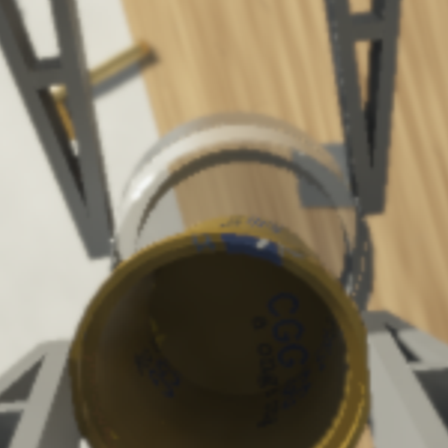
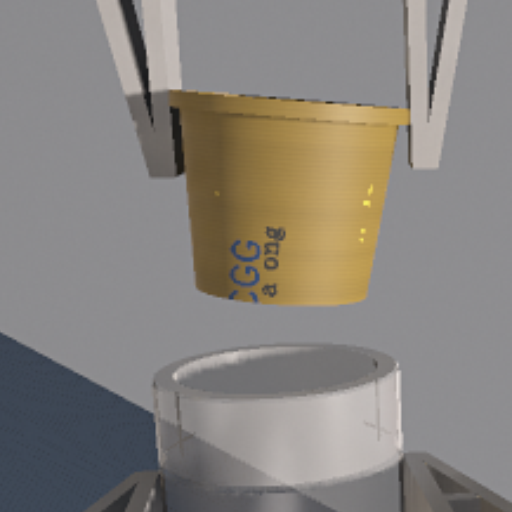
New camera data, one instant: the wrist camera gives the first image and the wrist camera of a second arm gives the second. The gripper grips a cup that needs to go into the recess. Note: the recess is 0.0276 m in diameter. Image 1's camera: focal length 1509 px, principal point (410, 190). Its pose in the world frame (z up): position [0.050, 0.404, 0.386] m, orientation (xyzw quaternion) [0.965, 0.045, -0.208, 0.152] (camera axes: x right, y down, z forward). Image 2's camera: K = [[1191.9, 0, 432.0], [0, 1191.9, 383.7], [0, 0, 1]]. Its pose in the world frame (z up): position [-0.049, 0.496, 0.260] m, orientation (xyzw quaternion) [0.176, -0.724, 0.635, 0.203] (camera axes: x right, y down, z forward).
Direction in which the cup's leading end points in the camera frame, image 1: [-0.04, -0.22, 0.98]
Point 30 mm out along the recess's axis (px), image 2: (262, 144)
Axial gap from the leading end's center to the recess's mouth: 10 mm
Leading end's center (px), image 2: (281, 290)
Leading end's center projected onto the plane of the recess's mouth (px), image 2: (286, 364)
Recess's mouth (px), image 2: (276, 368)
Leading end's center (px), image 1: (239, 308)
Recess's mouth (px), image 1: (244, 269)
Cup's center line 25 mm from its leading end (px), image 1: (221, 379)
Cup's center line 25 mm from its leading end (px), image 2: (291, 101)

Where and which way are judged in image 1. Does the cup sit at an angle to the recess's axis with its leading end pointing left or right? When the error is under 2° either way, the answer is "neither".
Right

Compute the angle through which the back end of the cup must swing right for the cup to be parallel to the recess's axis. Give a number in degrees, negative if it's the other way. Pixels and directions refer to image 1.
6
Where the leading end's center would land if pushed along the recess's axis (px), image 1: (235, 286)

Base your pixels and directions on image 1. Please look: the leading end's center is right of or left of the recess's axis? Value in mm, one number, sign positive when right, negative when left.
-1

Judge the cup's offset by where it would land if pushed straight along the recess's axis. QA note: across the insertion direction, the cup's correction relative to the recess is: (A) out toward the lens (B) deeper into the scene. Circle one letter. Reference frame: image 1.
A

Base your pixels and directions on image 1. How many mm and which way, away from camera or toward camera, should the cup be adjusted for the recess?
2 mm toward the camera.

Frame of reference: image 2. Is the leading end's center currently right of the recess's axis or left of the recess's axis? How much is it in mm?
Right, 1 mm
